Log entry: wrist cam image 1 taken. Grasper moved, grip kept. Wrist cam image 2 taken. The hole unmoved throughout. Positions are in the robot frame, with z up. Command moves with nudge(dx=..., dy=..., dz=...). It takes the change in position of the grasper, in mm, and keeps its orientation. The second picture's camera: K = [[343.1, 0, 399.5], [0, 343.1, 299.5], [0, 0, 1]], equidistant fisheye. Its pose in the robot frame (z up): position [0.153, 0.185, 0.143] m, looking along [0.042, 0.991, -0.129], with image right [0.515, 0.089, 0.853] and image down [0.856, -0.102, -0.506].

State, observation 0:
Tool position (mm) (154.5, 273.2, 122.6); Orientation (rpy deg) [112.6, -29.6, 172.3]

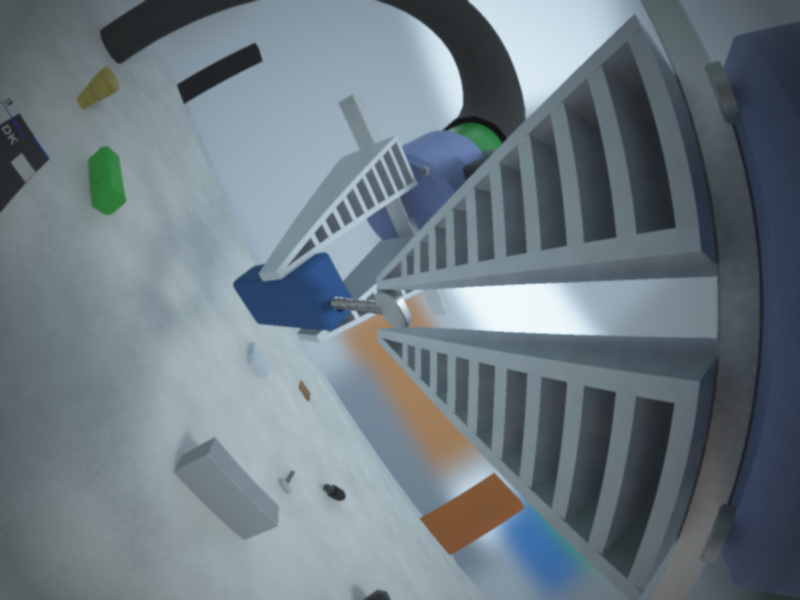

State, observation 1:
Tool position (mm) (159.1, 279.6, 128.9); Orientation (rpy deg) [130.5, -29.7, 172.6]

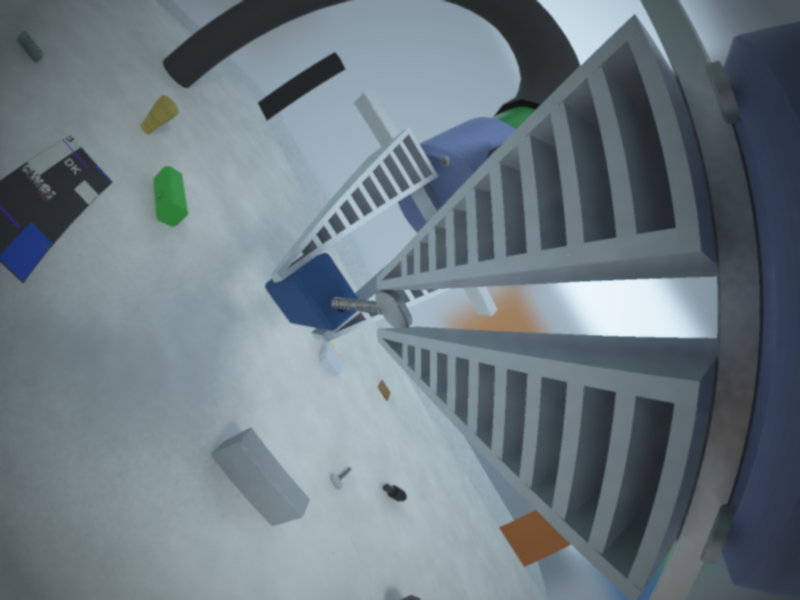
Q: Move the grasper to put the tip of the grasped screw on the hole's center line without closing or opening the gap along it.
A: nudge(dx=2.4, dy=1.4, dz=1.0)
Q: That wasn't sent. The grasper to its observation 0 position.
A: nudge(dx=-4.6, dy=-6.4, dz=-6.3)
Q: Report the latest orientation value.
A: [130.5, -29.7, 172.6]
